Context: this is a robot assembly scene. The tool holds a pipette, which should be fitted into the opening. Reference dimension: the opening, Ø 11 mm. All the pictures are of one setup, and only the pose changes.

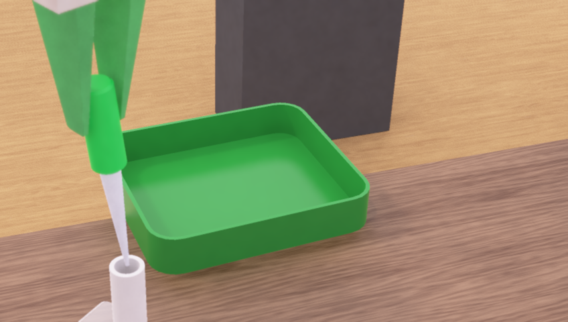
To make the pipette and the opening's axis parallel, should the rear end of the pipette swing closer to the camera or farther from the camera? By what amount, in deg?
farther, 4 degrees
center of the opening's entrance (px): (126, 265)
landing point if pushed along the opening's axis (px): (128, 278)
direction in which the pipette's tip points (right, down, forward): [0.04, 0.79, 0.61]
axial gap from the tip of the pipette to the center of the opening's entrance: 8 mm

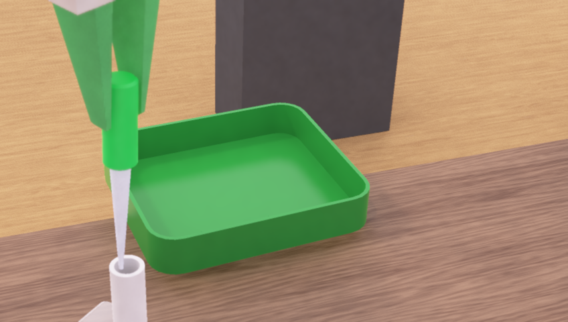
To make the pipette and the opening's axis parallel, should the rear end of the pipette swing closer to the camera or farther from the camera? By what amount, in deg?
closer, 2 degrees
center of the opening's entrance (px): (126, 265)
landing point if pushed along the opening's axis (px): (121, 271)
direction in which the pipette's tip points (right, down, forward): [-0.08, 0.85, 0.51]
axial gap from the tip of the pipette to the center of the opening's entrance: 2 mm
